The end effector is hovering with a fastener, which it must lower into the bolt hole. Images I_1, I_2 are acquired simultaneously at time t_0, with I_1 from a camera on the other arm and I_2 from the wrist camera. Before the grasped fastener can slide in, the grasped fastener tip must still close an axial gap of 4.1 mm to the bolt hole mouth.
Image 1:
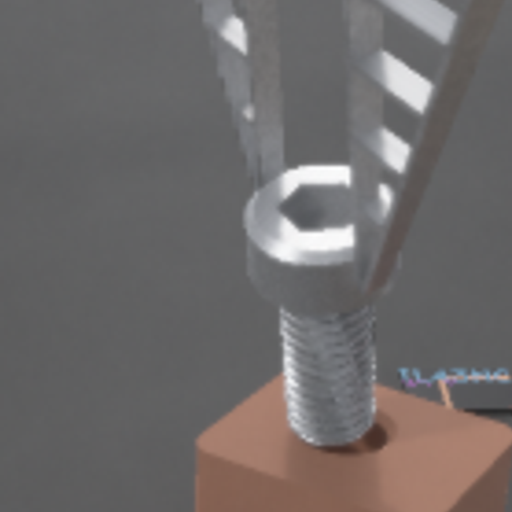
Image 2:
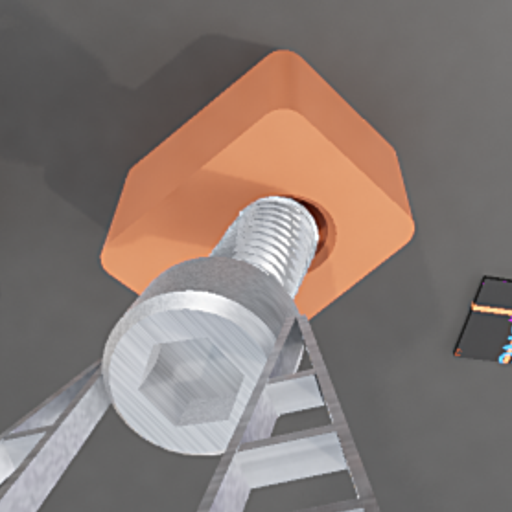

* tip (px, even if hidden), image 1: (331, 417)
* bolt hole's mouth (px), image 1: (344, 427)
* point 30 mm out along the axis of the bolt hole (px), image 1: (354, 307)
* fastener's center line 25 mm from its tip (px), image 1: (327, 334)
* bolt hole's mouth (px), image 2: (285, 237)
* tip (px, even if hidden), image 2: (277, 233)
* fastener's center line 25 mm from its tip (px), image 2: (247, 284)
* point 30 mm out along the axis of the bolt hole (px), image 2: (285, 320)
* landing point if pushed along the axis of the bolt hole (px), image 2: (277, 223)
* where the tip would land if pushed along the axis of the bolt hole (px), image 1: (330, 433)
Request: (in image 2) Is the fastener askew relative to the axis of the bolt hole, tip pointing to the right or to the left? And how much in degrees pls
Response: 13.2° right
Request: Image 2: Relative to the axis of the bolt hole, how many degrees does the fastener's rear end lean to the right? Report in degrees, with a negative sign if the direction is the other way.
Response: -13.2
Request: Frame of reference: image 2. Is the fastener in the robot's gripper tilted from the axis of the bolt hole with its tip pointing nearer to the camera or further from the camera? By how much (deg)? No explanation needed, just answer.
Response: 10.1° further
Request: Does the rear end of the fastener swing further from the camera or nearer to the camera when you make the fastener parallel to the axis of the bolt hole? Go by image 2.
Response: further
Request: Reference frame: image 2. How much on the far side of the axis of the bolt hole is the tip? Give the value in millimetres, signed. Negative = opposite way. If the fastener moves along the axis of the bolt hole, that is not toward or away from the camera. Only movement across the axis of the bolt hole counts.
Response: -4
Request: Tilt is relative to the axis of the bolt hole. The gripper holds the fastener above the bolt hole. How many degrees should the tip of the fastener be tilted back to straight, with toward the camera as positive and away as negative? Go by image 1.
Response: +15.9°
